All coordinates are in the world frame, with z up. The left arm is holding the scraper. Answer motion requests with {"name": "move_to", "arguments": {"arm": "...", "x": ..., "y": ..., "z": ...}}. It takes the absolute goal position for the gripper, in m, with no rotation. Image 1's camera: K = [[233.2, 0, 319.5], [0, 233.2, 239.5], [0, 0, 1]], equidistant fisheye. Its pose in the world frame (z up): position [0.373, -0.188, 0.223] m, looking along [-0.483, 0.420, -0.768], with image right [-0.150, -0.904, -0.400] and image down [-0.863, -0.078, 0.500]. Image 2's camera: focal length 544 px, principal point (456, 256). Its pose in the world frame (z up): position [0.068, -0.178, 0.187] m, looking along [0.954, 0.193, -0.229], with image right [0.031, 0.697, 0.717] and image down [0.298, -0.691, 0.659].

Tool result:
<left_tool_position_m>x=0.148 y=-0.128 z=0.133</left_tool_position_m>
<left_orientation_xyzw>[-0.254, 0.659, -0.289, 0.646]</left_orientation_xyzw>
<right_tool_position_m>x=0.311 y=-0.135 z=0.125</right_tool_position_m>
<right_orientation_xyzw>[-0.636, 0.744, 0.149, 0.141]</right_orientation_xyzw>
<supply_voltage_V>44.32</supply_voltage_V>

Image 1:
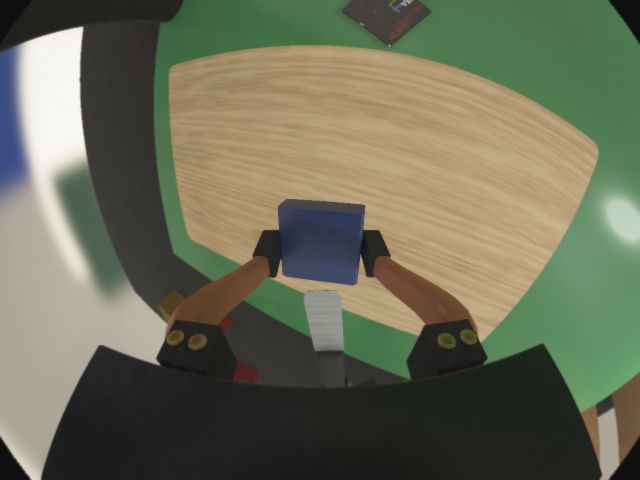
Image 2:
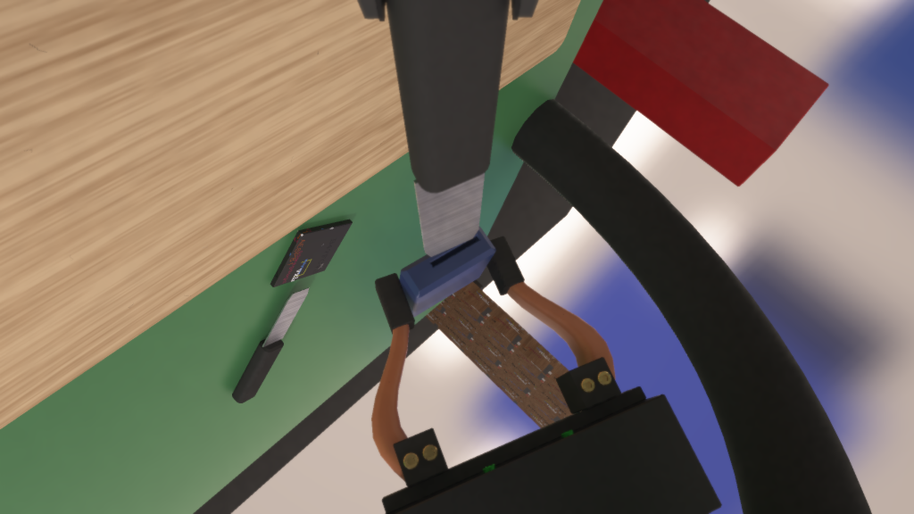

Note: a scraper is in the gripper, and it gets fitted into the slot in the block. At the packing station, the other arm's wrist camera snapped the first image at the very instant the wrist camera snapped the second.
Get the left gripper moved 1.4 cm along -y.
{"name": "move_to", "arguments": {"arm": "left", "x": 0.148, "y": -0.142, "z": 0.133}}
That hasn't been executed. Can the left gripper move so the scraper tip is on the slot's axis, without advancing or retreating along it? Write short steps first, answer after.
Now at x=0.148 y=-0.128 z=0.133
Move by x=0.001 y=0.004 z=0.000
x: 0.148 + 0.001 = 0.149
y: -0.128 + 0.004 = -0.124
z: 0.133 + 0.000 = 0.133
So: {"name": "move_to", "arguments": {"arm": "left", "x": 0.149, "y": -0.124, "z": 0.133}}
